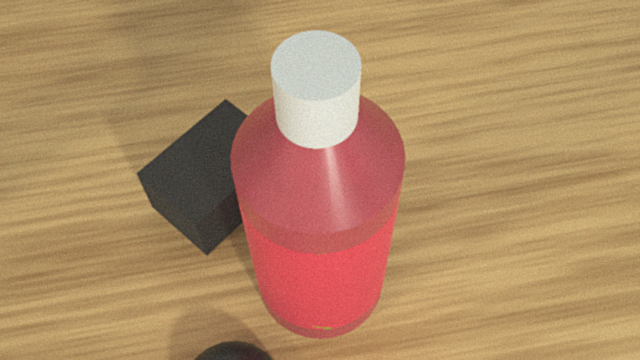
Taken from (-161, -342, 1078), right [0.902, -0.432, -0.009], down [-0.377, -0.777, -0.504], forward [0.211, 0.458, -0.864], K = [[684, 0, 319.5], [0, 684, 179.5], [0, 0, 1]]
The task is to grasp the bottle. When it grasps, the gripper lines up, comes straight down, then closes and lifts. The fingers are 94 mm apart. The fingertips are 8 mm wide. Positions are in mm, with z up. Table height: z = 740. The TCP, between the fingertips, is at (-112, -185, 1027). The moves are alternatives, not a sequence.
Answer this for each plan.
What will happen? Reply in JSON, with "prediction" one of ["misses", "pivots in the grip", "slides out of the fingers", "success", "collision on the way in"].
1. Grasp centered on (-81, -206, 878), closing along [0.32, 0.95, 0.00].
{"prediction": "slides out of the fingers"}
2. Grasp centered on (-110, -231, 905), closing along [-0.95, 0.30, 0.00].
{"prediction": "slides out of the fingers"}
